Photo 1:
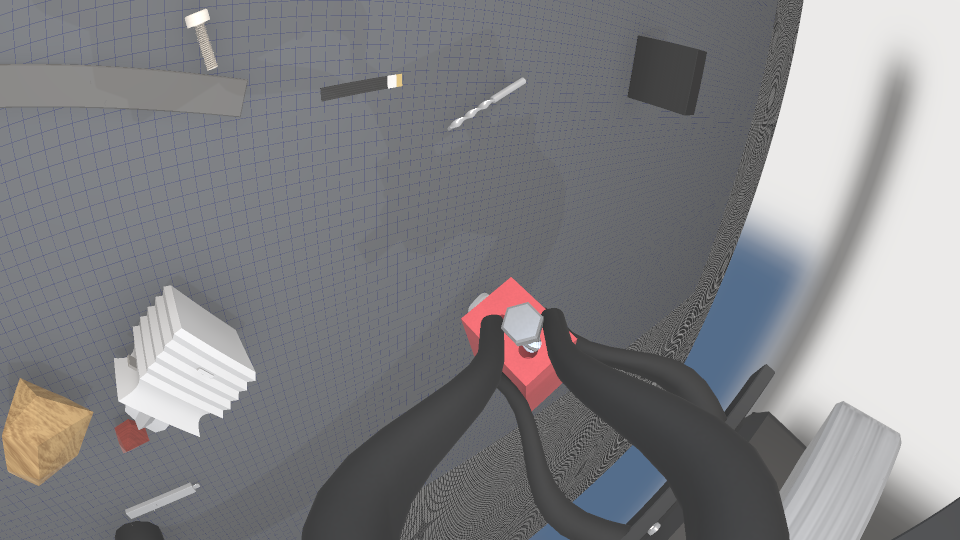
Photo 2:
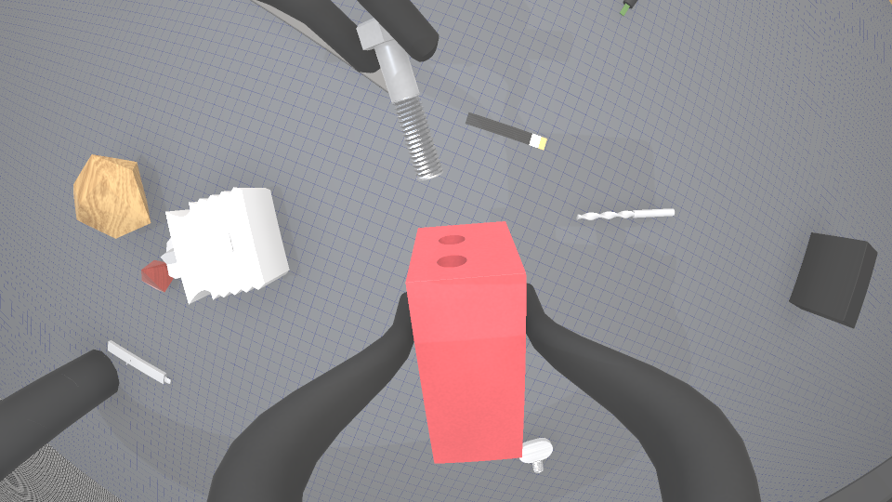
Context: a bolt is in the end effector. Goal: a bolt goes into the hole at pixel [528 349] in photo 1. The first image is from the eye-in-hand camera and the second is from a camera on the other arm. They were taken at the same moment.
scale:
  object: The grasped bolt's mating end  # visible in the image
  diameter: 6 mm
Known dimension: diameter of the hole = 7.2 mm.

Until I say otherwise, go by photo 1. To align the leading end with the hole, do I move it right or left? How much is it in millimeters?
left, 1.3 mm
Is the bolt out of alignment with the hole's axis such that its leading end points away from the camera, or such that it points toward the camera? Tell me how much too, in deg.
away, 11°
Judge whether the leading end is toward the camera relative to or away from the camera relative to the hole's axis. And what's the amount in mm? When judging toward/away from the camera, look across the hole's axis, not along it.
toward, 5.3 mm
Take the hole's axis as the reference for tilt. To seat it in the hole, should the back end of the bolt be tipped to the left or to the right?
right
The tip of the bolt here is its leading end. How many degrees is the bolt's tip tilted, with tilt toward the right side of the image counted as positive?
5°
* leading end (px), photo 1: (532, 343)
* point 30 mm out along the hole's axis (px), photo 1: (528, 317)
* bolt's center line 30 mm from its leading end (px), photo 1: (523, 325)
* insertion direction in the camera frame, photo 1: [0.10, 0.49, 0.87]
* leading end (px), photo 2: (430, 175)
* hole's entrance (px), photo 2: (451, 261)
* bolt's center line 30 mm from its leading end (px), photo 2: (386, 37)
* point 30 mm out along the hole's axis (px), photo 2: (440, 133)
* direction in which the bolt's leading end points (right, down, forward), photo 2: [0.28, 0.86, 0.43]
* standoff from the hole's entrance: 21.7 mm
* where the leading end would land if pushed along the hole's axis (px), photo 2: (439, 270)
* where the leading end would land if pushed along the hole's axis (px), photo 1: (531, 363)
